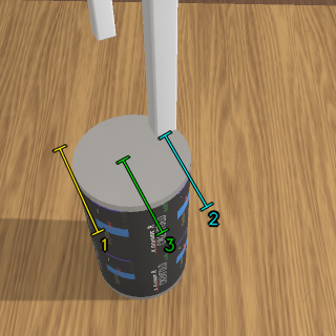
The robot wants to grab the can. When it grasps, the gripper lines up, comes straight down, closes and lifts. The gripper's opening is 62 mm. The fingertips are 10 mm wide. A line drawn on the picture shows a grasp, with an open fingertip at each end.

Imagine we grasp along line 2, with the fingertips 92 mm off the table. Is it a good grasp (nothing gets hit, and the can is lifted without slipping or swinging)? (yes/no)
no
